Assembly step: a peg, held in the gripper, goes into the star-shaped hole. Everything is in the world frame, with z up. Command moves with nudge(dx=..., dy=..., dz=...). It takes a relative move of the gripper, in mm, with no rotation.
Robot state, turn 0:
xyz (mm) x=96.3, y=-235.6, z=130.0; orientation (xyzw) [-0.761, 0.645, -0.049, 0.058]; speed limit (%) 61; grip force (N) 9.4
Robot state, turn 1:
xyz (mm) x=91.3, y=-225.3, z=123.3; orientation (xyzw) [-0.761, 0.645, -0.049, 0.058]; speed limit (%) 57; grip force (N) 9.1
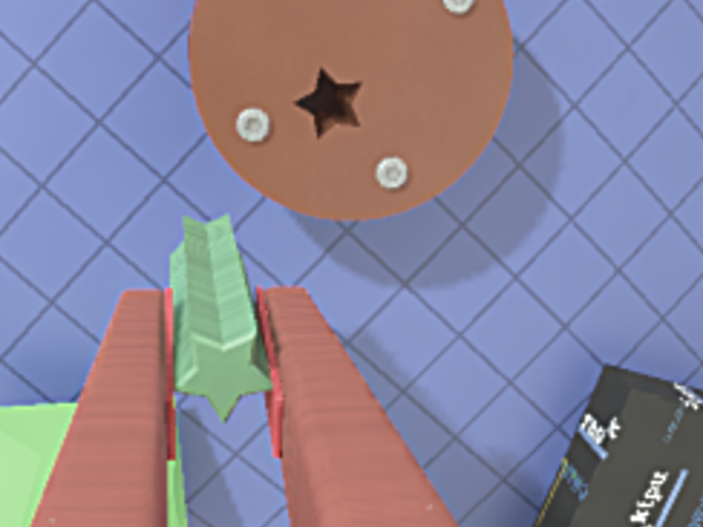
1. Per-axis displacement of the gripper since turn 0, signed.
x=-5.0, y=10.3, z=-6.7
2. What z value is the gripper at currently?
123.3 mm
